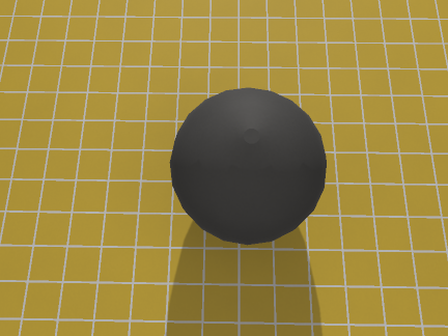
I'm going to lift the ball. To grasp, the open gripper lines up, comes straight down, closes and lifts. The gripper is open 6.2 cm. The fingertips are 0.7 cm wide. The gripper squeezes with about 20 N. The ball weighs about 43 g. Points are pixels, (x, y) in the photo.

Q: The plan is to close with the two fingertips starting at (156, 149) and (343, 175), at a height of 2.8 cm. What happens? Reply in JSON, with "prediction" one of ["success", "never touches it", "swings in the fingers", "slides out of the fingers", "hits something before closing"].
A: {"prediction": "success"}
